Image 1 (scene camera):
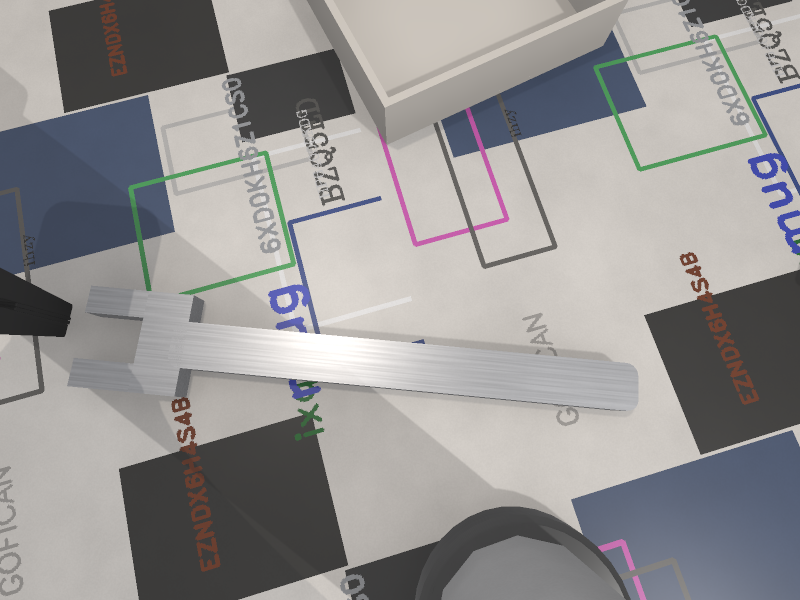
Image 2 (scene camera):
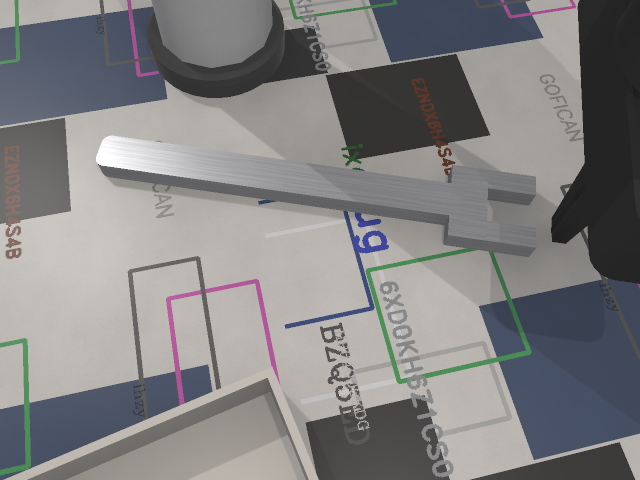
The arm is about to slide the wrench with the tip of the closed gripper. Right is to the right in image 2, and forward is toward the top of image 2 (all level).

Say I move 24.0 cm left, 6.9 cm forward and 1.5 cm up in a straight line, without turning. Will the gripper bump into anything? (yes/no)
yes
